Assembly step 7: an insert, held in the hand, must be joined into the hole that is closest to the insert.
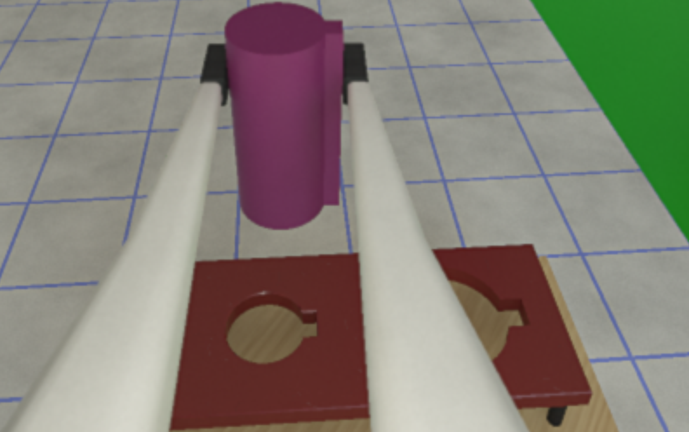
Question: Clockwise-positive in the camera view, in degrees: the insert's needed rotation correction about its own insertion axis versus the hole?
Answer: -2°
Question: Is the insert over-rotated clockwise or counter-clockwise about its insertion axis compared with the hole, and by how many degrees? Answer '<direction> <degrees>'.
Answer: clockwise 2
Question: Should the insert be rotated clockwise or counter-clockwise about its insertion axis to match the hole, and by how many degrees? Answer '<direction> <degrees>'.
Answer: counter-clockwise 2
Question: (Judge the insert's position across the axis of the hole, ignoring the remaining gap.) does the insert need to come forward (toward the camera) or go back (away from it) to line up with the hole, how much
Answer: back, 7.4 mm
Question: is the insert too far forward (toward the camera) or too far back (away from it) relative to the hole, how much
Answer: too far forward, 7.4 mm
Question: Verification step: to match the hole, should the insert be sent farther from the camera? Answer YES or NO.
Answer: YES
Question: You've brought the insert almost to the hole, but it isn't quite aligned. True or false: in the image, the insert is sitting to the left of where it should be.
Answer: False
